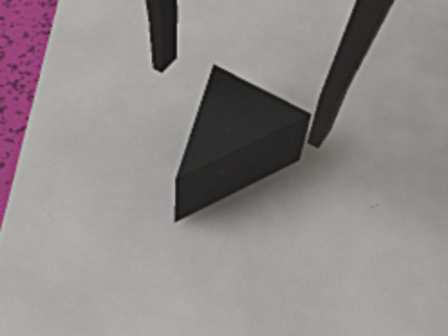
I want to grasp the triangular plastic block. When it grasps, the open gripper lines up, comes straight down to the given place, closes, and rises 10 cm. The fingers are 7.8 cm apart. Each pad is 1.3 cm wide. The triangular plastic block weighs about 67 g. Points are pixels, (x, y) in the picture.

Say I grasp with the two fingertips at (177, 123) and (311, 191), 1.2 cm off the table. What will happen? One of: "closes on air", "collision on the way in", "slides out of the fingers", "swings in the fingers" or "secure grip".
secure grip
